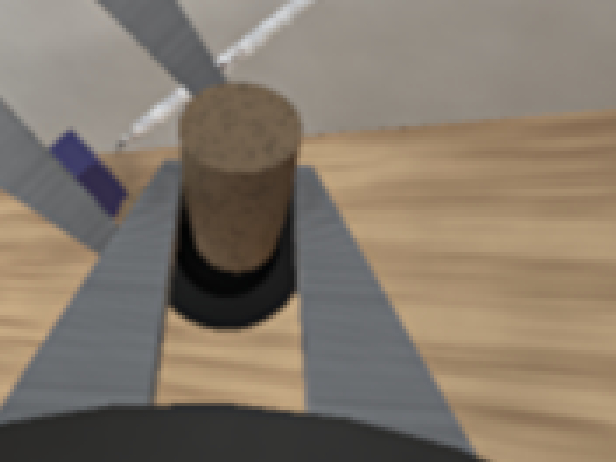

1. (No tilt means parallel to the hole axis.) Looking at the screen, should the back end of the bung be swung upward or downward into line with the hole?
downward
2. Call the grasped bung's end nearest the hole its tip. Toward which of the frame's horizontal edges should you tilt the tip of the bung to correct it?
Toward the top edge
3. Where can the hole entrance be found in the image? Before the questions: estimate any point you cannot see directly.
[226, 240]
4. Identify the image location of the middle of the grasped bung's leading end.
[235, 236]
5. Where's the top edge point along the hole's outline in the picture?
[226, 184]
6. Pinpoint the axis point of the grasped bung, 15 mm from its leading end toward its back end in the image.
[238, 174]
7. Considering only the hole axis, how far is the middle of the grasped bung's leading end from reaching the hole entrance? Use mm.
Unclear when looking along the axis: probably 0 to 16 mm. A side view would settle it.
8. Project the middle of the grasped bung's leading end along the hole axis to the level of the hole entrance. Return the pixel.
[235, 235]
